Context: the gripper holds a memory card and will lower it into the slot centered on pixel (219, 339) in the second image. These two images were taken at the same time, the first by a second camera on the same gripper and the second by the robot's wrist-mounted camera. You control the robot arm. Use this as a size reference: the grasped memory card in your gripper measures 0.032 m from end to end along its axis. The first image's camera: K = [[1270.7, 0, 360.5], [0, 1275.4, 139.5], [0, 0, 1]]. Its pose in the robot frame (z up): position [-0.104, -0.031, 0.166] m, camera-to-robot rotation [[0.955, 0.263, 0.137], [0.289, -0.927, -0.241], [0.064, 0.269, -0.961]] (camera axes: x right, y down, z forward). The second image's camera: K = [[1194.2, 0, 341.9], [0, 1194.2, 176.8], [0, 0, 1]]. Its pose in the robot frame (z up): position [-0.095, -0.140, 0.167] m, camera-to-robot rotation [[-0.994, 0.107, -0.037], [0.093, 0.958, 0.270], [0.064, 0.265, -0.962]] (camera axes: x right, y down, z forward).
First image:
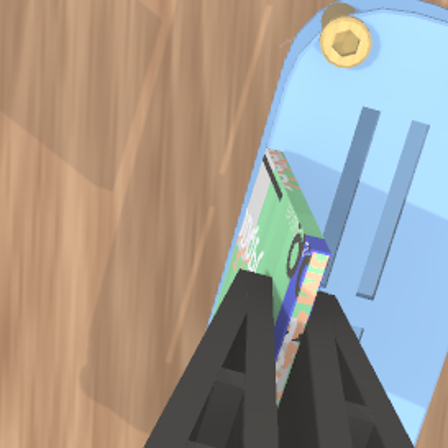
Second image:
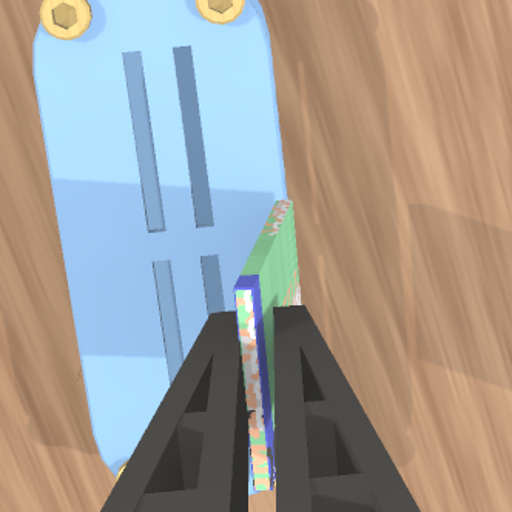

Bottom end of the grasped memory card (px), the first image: x=245, y=237
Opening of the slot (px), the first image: x=343, y=199
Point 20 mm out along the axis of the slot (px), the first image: x=353, y=255
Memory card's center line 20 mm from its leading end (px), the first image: x=268, y=307
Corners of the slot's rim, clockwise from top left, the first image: x=362, y=106, x=381, y=111, x=325, y=288, x=307, y=283
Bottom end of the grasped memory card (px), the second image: x=292, y=285
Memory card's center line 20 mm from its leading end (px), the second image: x=269, y=346
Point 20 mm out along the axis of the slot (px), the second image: x=214, y=404
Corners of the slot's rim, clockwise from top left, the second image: x=200, y=256, x=218, y=254, x=239, y=418, x=221, y=420
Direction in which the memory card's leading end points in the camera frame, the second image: [0.09, -0.27, 0.96]
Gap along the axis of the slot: 2 mm
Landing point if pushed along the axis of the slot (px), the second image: x=291, y=279
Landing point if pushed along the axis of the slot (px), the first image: x=246, y=231
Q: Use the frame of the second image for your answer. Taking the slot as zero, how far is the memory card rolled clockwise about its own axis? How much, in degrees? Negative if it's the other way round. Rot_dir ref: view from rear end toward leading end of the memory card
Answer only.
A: 1
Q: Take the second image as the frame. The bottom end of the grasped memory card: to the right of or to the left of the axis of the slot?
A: Right
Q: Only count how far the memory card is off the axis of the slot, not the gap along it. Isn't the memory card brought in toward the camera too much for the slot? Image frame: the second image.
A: Yes
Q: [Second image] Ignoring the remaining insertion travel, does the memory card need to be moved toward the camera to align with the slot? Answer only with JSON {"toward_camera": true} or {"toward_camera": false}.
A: {"toward_camera": false}
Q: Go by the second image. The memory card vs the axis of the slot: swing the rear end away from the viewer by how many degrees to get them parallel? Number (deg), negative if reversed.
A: -1
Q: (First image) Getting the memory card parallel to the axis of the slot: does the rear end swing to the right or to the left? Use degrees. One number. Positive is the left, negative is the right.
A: 8
